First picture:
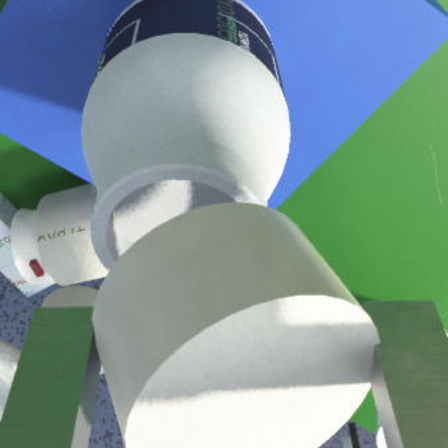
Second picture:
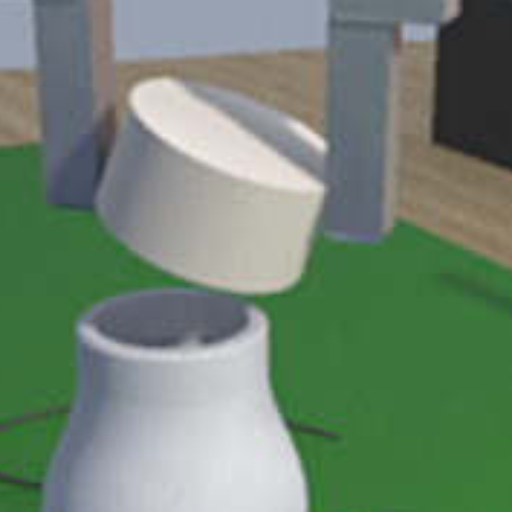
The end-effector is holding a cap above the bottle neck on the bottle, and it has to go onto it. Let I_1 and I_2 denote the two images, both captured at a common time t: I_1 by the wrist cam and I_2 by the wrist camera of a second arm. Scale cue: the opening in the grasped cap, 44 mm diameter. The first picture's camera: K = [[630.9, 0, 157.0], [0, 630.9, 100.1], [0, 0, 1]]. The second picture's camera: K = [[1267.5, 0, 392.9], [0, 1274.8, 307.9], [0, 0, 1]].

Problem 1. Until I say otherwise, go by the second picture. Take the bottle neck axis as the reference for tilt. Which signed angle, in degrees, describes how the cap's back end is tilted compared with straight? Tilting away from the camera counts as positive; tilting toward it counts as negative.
-9°

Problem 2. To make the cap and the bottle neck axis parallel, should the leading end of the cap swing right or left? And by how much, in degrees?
19 degrees right

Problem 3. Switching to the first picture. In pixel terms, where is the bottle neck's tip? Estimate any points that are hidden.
(179, 239)

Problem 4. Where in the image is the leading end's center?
(205, 296)

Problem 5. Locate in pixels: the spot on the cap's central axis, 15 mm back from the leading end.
(235, 354)

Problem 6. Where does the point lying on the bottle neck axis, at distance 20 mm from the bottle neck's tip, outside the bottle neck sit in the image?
(176, 305)

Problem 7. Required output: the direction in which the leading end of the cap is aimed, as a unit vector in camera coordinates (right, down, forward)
[-0.30, -0.45, 0.84]

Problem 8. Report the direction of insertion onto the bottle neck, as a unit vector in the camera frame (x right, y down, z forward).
[0.06, -0.49, 0.87]

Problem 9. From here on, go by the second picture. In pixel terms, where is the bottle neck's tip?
(172, 319)

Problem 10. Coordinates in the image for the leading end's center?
(201, 233)

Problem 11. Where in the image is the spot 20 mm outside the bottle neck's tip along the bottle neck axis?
(170, 234)

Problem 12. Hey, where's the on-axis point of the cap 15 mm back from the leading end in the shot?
(223, 174)

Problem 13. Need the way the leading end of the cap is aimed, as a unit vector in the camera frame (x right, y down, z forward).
[-0.39, 0.82, 0.42]

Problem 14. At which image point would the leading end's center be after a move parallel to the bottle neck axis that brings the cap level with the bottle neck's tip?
(202, 318)

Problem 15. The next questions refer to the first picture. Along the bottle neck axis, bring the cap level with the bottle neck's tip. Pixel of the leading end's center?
(205, 230)

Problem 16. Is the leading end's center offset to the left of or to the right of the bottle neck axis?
right
